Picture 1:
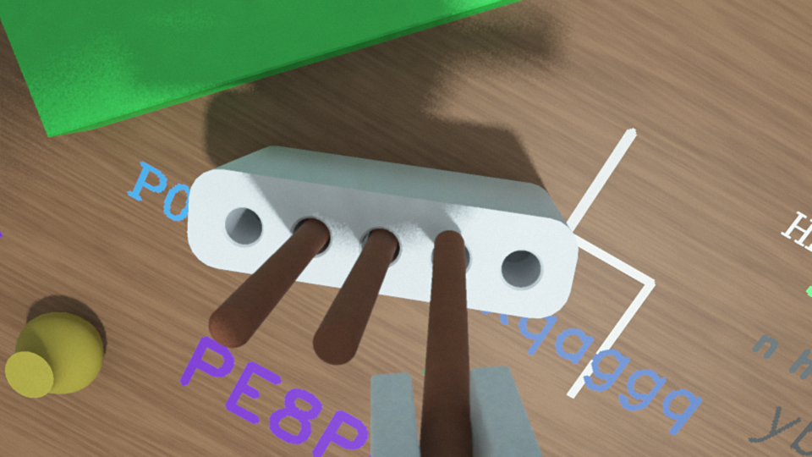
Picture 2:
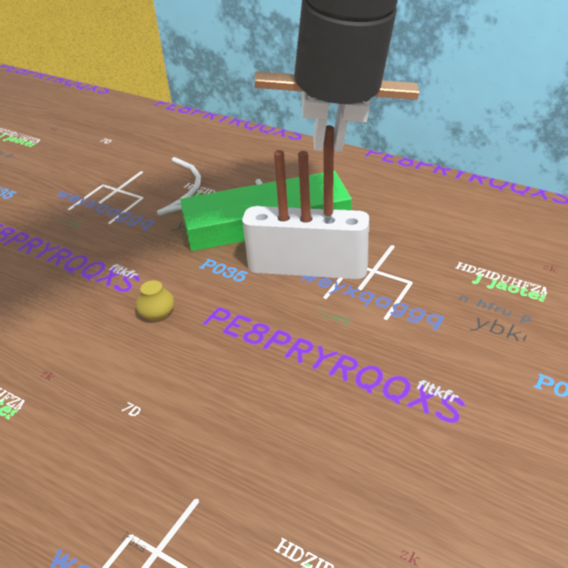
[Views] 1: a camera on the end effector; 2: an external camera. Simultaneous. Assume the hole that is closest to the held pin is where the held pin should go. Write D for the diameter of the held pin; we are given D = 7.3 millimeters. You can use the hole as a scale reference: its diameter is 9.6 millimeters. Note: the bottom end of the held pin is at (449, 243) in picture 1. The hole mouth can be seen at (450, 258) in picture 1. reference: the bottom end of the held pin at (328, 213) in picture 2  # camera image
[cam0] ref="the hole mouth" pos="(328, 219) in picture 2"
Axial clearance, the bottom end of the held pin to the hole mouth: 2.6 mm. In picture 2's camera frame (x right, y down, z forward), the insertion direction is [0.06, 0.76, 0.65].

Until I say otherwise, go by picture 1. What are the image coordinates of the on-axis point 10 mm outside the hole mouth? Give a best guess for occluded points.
(449, 271)
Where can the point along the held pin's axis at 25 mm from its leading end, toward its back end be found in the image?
(448, 292)
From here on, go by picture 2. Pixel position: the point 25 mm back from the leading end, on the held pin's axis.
(328, 188)
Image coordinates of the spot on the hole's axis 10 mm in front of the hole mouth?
(328, 208)
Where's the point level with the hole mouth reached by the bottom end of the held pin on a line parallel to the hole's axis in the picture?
(328, 216)
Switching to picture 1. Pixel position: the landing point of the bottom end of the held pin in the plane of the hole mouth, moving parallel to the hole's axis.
(449, 240)
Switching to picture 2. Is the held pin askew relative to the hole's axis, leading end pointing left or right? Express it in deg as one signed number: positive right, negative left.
-1
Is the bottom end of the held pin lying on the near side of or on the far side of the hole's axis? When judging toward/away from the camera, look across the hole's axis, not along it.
far side
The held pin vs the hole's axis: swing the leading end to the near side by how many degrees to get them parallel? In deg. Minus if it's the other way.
8
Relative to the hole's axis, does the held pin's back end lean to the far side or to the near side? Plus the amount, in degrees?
8° to the near side
